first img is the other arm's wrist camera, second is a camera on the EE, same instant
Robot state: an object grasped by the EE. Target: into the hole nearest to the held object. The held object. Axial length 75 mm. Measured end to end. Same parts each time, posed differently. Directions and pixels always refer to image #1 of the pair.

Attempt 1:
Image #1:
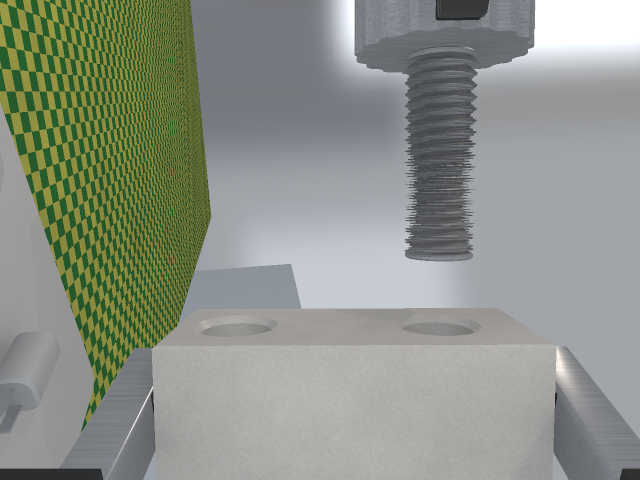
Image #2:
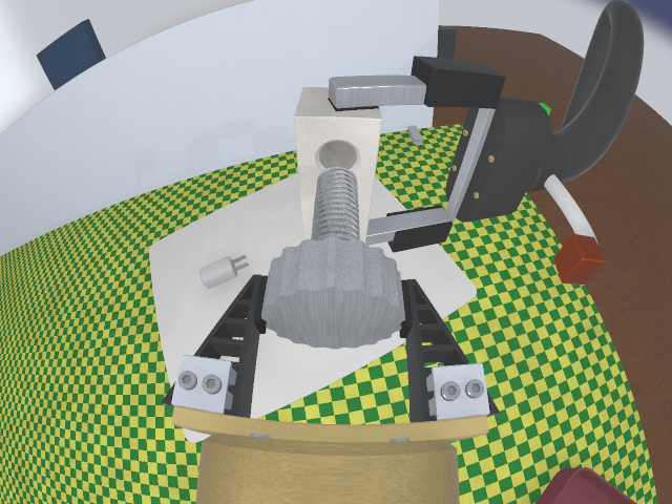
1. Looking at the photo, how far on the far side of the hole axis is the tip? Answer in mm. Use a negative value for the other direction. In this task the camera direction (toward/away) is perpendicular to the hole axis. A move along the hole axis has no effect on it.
0.0
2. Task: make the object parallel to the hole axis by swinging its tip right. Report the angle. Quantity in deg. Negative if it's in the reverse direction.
0
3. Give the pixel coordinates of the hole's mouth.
(437, 324)
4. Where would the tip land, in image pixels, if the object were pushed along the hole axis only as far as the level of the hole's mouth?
(437, 324)
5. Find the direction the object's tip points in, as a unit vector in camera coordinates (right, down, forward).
[0.01, 1.00, 0.09]

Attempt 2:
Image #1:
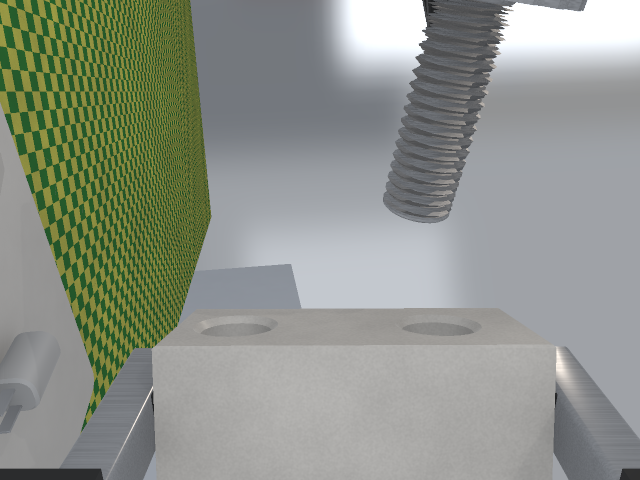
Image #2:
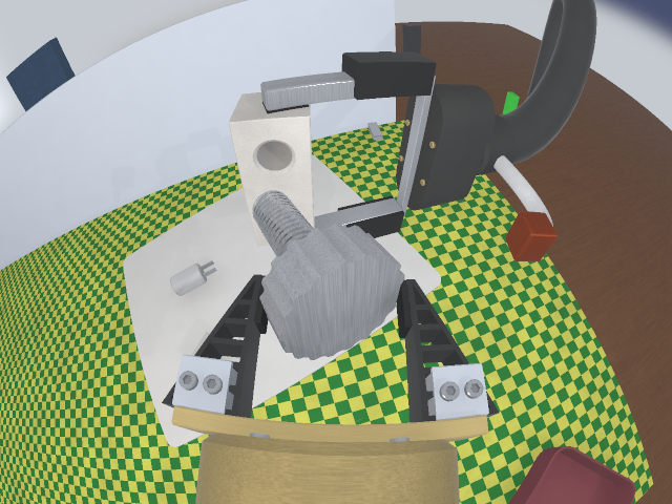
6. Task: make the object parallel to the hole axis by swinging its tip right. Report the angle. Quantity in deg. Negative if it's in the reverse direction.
14
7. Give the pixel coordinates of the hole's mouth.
(437, 324)
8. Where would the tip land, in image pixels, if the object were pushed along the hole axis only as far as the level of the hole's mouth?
(414, 324)
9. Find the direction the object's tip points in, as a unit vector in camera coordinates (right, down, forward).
[-0.15, 0.85, 0.50]

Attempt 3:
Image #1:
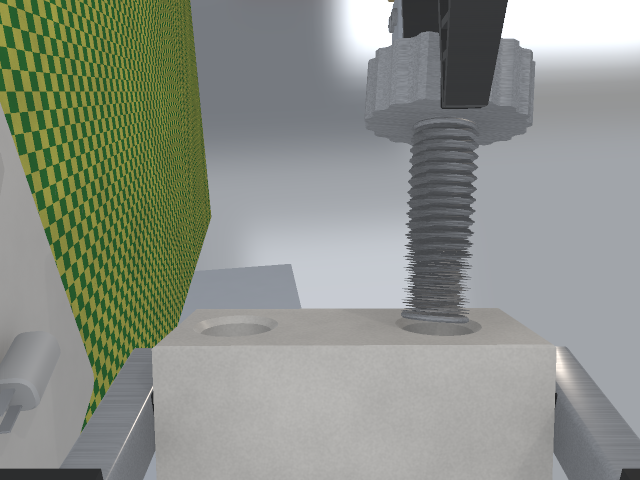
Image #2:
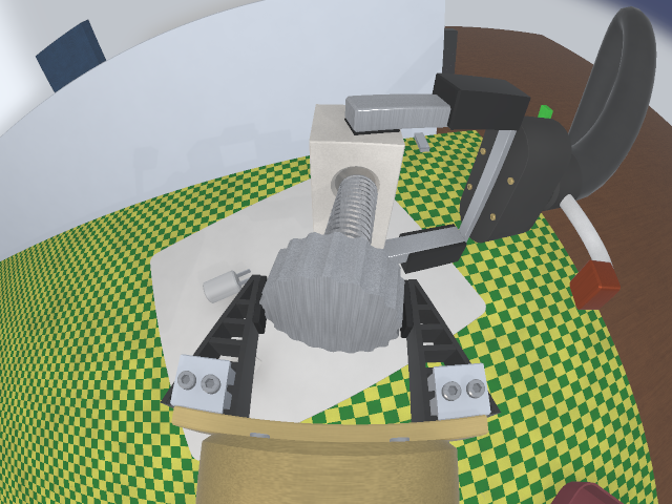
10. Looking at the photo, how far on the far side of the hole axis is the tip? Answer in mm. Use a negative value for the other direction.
-1.9
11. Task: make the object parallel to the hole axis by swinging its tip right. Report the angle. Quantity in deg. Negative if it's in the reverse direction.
2
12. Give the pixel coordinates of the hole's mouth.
(437, 324)
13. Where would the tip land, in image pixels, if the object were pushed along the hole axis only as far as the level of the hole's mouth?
(434, 325)
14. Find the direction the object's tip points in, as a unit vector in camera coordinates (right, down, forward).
[-0.07, 0.99, -0.07]
